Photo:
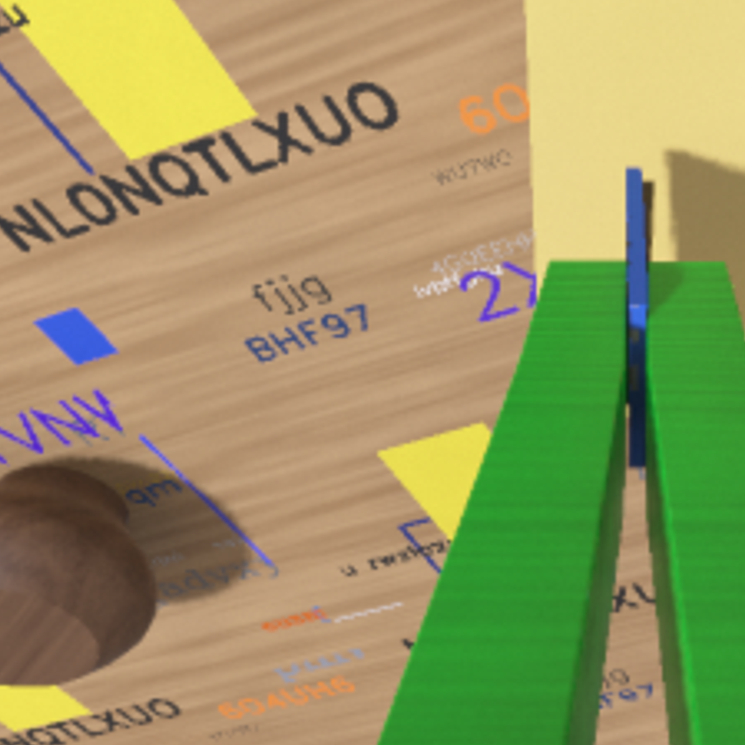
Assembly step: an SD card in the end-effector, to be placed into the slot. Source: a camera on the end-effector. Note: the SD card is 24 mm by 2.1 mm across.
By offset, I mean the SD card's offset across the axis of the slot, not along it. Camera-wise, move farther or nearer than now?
Farther
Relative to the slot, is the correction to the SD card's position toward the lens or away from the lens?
Away from the lens
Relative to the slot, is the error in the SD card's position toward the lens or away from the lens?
Toward the lens
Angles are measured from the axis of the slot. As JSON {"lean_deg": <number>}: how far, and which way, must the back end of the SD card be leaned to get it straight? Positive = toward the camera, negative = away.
{"lean_deg": -8.7}
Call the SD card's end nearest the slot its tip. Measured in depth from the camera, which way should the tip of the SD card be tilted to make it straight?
Toward the camera
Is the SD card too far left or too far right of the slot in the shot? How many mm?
Left, 1 mm
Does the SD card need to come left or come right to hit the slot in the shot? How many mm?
Right, 1 mm
